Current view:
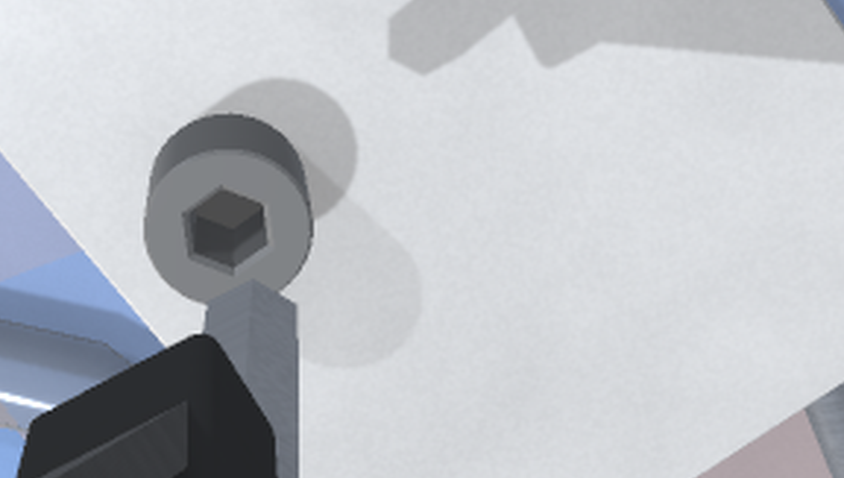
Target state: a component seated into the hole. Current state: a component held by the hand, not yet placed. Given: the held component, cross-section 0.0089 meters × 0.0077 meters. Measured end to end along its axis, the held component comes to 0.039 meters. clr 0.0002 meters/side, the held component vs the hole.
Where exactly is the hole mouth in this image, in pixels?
(228, 231)
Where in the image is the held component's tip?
(252, 324)
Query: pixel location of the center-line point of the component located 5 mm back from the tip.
(250, 353)
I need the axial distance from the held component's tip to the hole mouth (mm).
26.3
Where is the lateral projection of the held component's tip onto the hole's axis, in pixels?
(230, 360)
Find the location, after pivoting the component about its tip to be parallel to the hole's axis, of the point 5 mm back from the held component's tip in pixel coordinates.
(254, 355)
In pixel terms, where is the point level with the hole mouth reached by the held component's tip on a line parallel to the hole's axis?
(246, 201)
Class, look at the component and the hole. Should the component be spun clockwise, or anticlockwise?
anticlockwise
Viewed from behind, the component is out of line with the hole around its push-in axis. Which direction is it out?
Clockwise
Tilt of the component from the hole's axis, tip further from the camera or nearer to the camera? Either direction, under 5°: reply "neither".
neither
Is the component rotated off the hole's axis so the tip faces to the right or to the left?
Right
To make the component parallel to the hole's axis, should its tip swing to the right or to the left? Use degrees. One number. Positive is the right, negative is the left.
-3.3
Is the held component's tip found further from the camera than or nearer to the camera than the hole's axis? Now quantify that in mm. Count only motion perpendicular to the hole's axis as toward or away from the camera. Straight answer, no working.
3.3 mm nearer
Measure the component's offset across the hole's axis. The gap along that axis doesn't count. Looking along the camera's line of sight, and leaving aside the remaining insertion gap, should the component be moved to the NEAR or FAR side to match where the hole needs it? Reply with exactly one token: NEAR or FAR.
FAR
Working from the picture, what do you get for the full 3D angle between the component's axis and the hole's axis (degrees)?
3.6
